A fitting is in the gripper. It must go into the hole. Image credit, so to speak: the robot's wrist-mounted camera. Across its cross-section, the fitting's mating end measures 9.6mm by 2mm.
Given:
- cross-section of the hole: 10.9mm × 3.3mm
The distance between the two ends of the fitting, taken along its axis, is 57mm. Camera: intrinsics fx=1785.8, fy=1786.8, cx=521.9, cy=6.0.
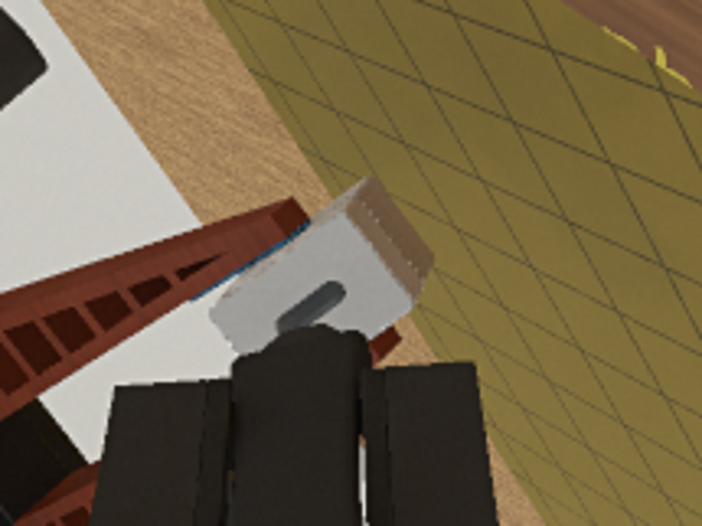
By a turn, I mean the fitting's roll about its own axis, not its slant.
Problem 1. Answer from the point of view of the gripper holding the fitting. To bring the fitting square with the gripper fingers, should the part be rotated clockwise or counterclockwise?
clockwise
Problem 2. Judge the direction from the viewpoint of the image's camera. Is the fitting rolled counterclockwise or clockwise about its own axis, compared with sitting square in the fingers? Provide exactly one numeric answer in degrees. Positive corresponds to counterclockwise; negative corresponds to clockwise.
+10
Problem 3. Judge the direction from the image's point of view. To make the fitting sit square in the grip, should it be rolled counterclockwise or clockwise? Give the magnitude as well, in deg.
clockwise, 10°
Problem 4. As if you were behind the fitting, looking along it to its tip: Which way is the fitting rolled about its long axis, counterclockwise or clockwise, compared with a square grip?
counterclockwise
